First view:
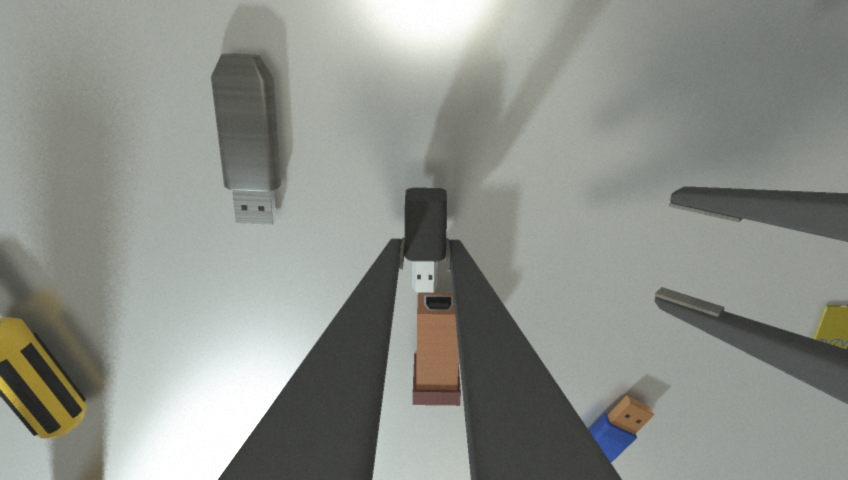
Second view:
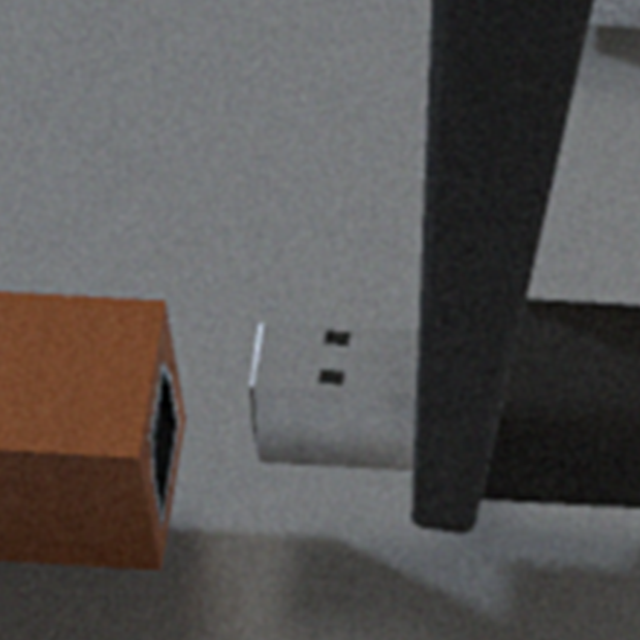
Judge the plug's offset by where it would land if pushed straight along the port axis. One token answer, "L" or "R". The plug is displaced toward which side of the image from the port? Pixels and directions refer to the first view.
L
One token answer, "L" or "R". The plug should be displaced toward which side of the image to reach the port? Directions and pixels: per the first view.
R
